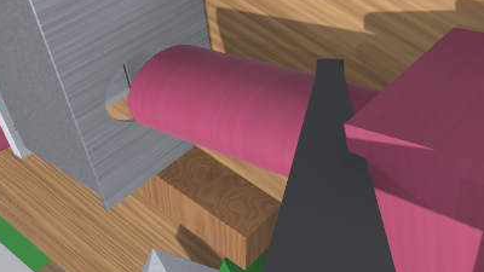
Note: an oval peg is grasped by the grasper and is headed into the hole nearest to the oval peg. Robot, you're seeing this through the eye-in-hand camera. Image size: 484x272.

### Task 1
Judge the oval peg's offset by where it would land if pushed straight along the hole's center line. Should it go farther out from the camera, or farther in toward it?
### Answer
Farther out from the camera, 2.9 mm.
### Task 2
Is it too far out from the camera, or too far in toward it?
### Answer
Too far in toward the camera, 2.9 mm.
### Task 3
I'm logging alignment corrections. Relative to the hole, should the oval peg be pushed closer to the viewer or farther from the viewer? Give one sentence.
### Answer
It should be pushed farther from the viewer.
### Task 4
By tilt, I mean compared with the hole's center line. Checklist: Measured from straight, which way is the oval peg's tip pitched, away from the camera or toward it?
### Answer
The tip is pitched 8° away from the camera.
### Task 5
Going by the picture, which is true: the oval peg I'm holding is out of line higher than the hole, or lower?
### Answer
higher
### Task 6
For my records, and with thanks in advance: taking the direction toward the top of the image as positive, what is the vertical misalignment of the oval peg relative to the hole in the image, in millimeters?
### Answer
+2.9 mm
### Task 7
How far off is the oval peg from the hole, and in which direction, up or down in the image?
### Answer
2.9 mm up
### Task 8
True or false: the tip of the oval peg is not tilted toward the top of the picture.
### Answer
True
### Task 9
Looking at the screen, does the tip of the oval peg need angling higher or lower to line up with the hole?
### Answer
Higher
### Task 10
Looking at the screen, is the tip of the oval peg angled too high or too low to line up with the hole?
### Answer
Too low
